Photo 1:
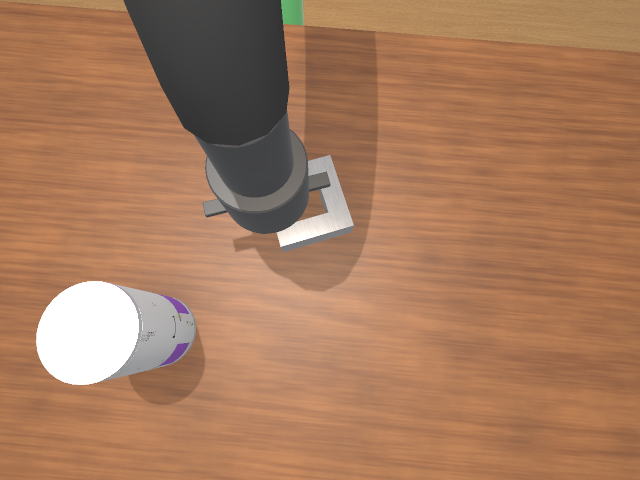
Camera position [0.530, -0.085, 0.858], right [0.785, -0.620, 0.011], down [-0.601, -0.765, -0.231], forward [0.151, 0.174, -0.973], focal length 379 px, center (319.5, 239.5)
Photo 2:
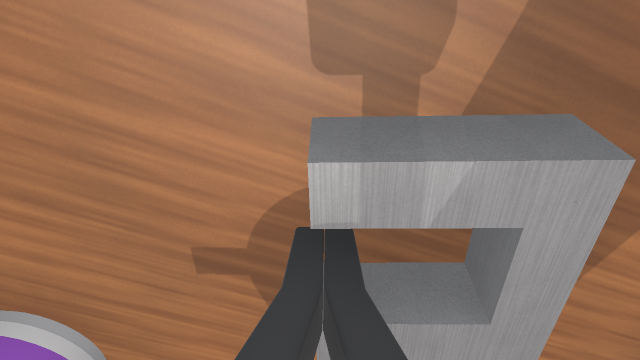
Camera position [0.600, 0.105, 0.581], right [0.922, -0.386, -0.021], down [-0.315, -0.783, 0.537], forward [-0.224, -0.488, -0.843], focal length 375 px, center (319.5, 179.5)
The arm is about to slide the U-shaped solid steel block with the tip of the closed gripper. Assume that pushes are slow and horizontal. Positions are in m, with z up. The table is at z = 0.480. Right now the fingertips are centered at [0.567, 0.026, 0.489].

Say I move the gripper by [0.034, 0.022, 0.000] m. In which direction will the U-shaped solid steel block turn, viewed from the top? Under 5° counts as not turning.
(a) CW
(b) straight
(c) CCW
a

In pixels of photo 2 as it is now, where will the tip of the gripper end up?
[407, 163]
